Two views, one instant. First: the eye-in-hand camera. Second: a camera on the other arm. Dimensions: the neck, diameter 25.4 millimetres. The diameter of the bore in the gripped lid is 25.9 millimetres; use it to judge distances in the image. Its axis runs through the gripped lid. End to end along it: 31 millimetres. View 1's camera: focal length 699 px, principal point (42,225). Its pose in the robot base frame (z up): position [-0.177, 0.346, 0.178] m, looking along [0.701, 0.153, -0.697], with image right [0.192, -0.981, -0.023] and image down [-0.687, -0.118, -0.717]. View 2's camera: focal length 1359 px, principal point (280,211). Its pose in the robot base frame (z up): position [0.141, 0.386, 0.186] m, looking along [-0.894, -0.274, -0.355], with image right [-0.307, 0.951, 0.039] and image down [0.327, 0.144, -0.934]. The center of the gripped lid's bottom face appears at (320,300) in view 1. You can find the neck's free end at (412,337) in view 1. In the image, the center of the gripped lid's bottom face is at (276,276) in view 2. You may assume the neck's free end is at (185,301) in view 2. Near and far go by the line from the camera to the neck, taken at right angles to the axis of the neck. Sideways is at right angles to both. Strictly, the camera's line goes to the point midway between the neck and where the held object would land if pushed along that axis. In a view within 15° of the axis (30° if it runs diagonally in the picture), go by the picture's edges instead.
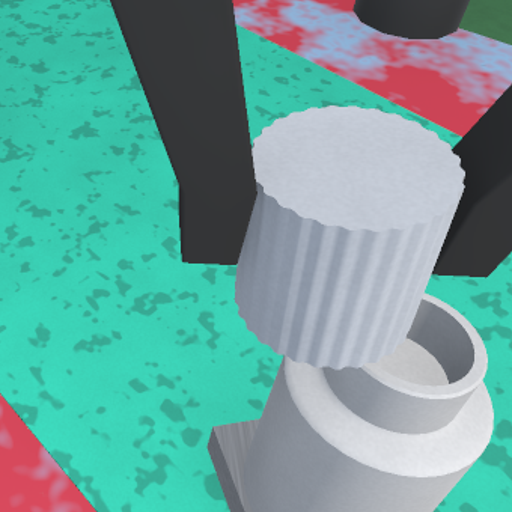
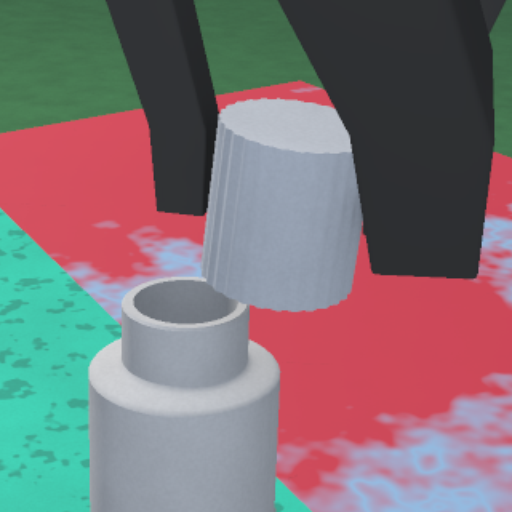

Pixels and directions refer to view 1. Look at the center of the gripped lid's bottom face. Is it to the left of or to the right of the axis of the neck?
left
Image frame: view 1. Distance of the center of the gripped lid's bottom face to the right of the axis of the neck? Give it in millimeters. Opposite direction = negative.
-16.1
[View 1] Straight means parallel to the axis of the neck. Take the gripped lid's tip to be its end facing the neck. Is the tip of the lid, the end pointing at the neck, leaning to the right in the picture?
Yes
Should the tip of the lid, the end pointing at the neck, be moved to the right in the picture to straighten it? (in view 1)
No
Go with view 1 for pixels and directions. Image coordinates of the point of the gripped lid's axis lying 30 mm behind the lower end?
(351,168)
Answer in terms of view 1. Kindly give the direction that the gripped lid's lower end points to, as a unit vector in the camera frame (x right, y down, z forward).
[0.12, 0.72, 0.68]
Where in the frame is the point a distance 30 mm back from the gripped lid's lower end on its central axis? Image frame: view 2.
(297,130)
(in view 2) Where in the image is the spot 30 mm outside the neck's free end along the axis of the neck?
(188,157)
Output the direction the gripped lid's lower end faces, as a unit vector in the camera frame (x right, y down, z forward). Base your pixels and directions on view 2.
[-0.13, 0.92, 0.38]
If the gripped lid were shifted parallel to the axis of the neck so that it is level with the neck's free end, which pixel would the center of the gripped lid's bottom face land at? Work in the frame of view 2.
(274,314)
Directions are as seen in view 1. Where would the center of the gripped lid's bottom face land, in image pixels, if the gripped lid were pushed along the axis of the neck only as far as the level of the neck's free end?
(309,327)
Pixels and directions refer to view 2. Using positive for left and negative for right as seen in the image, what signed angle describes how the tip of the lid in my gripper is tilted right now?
5°
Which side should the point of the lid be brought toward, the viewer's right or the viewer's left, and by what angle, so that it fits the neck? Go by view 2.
The viewer's right, 5°
